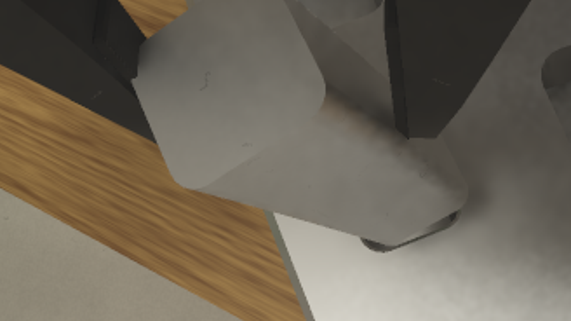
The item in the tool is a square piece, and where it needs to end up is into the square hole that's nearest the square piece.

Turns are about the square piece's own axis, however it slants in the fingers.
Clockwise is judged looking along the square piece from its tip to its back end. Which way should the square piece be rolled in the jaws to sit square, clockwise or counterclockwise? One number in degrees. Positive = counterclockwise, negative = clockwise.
28
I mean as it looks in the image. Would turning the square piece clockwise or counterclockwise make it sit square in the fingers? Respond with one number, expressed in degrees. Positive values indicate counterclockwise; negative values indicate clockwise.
-28
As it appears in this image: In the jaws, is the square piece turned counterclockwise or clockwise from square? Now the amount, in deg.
28° counterclockwise
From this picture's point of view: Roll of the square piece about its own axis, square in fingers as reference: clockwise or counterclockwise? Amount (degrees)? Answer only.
28° counterclockwise
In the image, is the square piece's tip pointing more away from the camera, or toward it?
away
